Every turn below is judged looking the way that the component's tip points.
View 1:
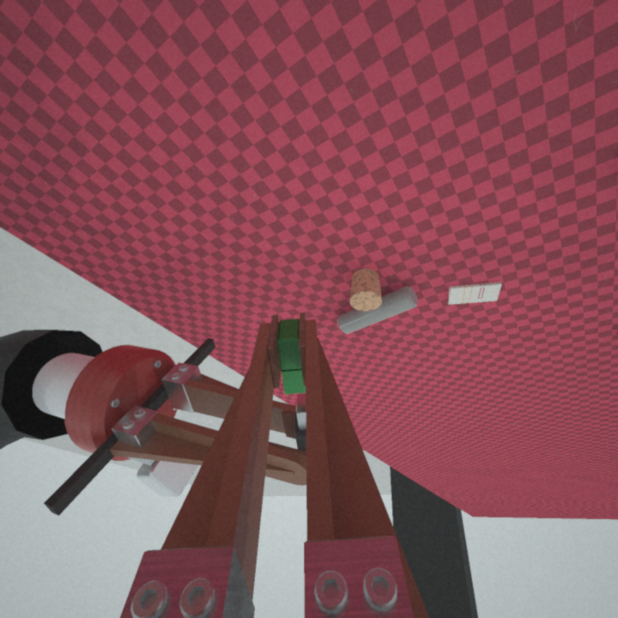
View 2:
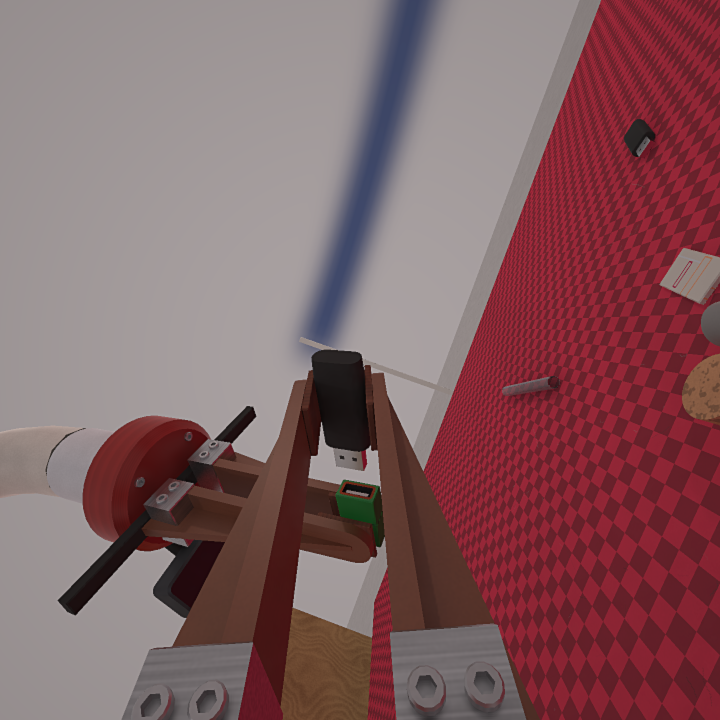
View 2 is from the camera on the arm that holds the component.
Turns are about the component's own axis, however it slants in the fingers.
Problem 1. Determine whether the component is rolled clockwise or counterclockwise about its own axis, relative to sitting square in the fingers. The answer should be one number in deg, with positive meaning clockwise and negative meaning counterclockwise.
20
